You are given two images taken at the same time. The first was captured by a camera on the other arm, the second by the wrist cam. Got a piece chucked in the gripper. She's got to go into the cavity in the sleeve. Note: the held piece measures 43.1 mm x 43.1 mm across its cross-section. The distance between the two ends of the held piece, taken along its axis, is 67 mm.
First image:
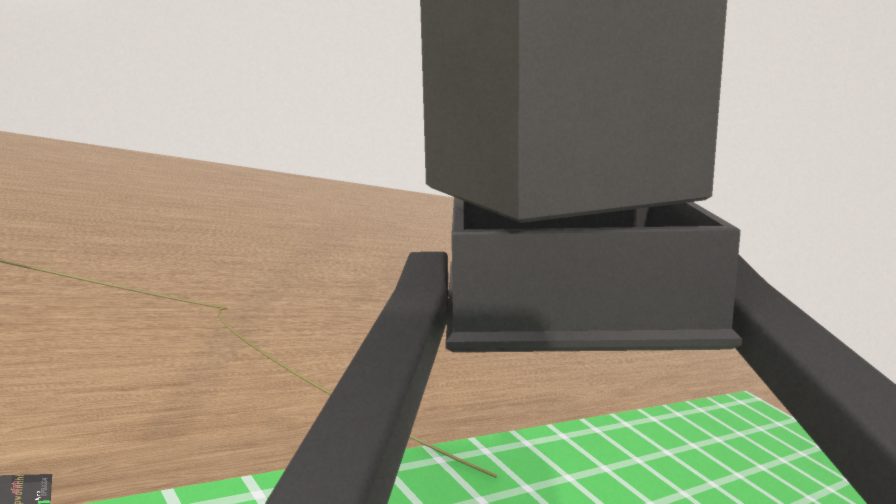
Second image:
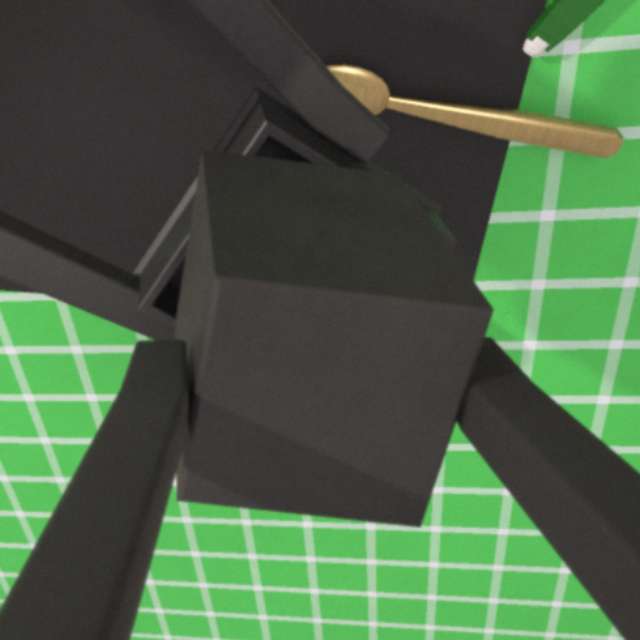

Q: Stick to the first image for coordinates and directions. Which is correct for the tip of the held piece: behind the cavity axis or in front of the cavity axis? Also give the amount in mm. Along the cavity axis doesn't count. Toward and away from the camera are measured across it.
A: In front, 7.8 mm

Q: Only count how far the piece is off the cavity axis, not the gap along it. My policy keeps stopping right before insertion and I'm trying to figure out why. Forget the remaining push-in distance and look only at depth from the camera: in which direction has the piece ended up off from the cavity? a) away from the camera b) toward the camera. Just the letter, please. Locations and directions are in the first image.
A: b

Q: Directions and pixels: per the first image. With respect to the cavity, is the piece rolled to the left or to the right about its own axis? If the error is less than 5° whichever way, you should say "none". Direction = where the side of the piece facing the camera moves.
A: Right

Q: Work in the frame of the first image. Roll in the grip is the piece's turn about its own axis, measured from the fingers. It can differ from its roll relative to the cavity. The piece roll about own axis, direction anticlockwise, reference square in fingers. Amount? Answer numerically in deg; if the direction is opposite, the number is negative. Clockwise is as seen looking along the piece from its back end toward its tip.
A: -8
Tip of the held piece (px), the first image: (558, 193)
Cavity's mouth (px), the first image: (573, 203)
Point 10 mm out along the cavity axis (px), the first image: (574, 158)
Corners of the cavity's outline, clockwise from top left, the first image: (463, 186), (654, 183), (724, 225), (463, 229)
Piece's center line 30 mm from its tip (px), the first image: (560, 45)
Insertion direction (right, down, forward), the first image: [0.02, 0.97, 0.26]
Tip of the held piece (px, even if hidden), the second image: (281, 252)
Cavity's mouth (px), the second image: (294, 275)
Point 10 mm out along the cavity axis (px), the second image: (299, 294)
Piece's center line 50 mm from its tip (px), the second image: (311, 361)
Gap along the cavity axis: 3.5 mm
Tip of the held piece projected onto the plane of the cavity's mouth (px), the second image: (280, 246)
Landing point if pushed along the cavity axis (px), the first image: (557, 209)
